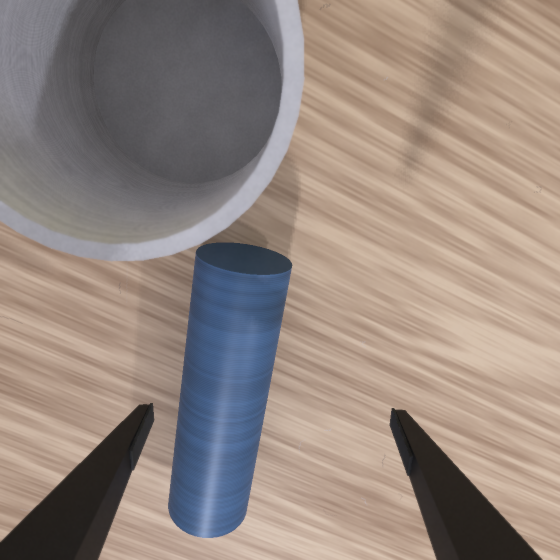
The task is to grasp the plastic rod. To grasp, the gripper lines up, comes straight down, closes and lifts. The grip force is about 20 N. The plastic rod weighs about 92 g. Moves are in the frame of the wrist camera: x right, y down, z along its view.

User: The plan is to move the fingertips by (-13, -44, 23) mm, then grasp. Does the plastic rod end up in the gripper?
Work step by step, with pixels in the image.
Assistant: Open fingertips: (135, 267) and (338, 272)
Their height above the table: 19 mm
Way in: clear.
The fingers overlap it by 15 mm from their tips.
Width at the pads: 33 mm
Once gripped, the pads press on it about 5° from head-on.
Weight: about 92 g
Center of mass: (224, 393), 53 mm horizontally from the middle of where it's gripped
The pads can hold that.
Answer: Yes
